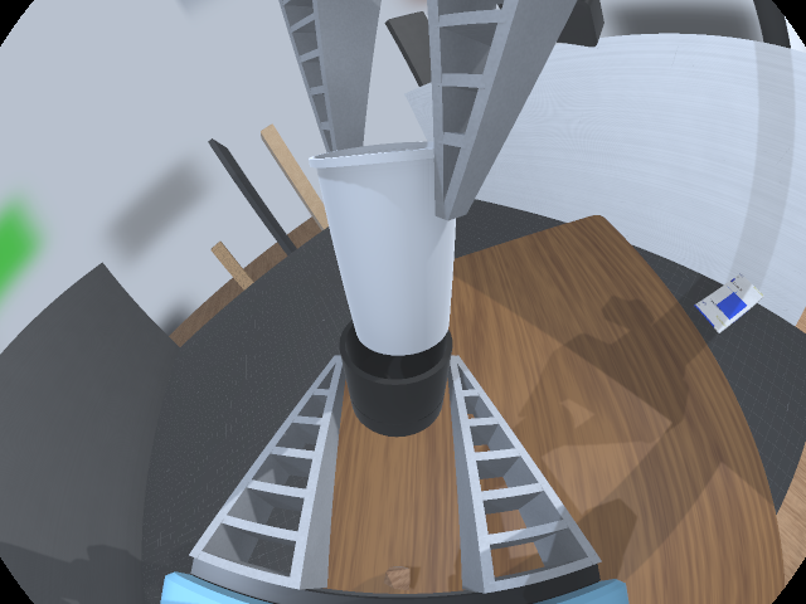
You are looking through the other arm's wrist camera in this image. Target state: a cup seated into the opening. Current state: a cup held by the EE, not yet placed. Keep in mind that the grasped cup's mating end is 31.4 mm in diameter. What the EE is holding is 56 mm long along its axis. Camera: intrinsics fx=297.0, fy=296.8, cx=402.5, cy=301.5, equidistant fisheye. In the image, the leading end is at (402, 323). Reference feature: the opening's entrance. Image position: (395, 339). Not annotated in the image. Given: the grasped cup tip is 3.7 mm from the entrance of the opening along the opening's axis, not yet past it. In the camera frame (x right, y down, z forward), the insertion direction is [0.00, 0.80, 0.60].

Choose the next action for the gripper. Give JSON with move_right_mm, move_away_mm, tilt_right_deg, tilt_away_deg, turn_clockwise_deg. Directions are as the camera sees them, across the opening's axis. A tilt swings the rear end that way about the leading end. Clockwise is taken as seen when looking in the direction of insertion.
{"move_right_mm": -2.1, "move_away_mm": -4.0, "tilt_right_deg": 4, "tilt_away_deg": -4, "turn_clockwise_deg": 0}
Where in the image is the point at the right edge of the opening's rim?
(446, 338)
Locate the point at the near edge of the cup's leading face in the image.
(402, 355)
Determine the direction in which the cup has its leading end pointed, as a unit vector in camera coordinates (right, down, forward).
[0.07, 0.83, 0.55]
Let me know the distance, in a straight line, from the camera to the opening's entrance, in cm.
10.0 cm
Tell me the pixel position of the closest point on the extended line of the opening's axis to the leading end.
(395, 331)
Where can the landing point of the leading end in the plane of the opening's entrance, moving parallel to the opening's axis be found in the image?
(402, 331)
